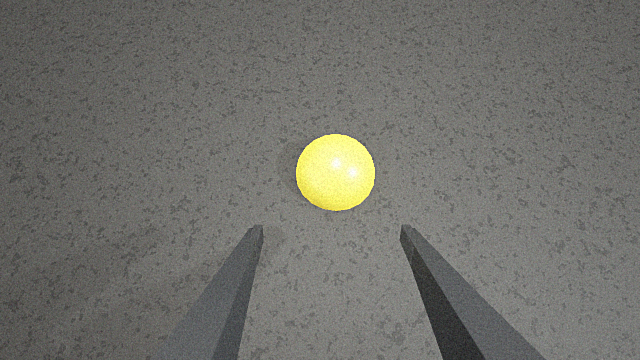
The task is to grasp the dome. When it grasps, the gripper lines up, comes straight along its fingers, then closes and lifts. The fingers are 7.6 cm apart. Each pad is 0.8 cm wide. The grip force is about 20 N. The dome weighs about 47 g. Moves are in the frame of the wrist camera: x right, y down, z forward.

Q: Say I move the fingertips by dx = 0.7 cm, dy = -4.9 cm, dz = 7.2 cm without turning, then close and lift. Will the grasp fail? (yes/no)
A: yes
